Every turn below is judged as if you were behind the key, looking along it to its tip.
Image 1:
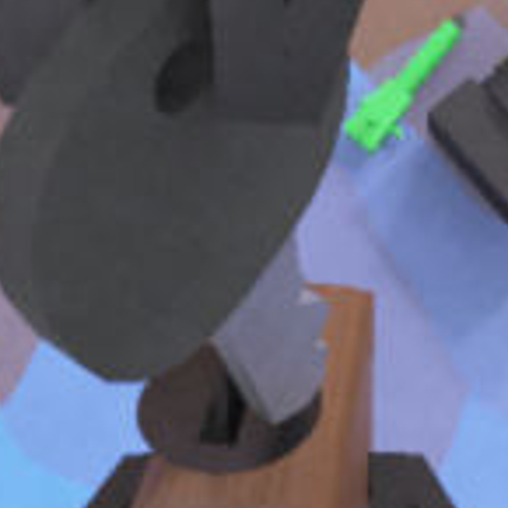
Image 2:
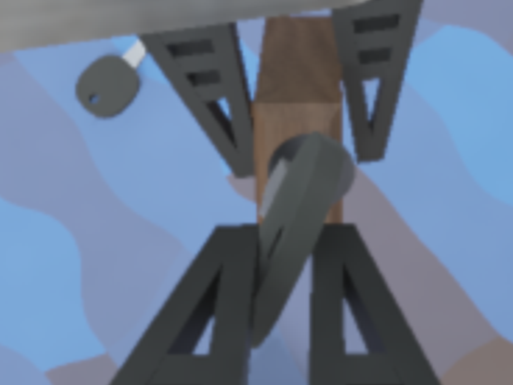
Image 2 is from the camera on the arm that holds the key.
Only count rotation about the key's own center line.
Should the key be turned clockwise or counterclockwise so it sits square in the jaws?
counterclockwise

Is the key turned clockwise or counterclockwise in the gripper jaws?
clockwise
